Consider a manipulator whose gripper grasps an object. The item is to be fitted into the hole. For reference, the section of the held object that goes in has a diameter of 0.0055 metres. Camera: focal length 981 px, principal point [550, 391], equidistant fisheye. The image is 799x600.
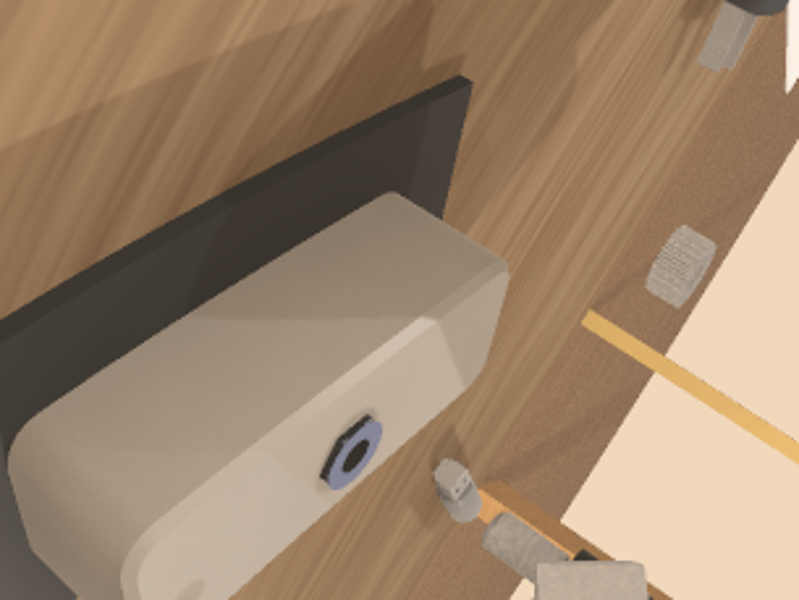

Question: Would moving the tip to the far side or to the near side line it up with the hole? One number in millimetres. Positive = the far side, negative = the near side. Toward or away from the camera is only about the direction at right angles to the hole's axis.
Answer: 12.7
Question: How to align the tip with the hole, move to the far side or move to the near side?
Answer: Far side
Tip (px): [490, 525]
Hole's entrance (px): [355, 456]
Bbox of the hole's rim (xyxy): [341, 438, 368, 473]
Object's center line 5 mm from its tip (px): [522, 549]
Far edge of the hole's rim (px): [361, 460]
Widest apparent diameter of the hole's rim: 41 px
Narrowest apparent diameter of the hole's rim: 14 px
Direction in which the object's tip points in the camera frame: [-0.80, -0.56, 0.19]
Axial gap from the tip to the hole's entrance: 24.7 mm
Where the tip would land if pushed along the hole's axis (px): [341, 417]
